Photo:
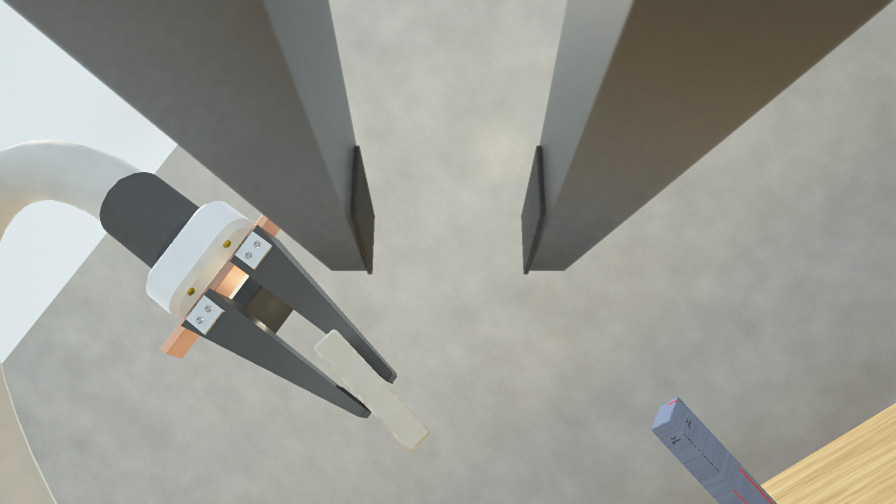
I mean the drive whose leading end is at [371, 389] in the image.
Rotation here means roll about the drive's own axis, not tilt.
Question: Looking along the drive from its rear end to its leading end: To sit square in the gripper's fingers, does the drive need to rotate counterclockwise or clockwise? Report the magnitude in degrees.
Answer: clockwise, 11 deg

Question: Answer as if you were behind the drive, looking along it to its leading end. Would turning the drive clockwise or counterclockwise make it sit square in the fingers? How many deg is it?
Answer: clockwise, 11 deg

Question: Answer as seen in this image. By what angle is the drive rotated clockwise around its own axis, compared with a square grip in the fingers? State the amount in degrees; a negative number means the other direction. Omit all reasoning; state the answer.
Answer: +11
